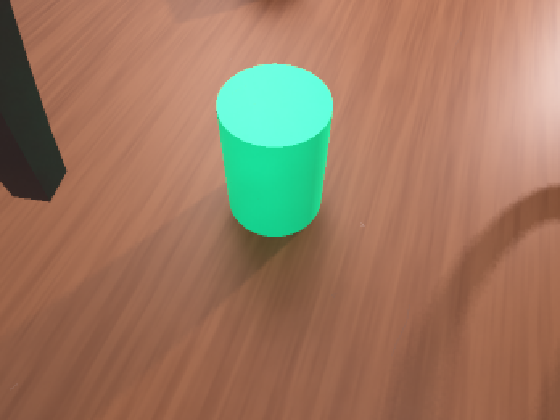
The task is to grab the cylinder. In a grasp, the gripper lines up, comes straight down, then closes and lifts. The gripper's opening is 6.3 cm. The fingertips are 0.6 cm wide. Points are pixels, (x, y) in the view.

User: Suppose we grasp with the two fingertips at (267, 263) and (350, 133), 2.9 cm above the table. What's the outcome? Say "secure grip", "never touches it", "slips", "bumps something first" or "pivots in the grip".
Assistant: slips
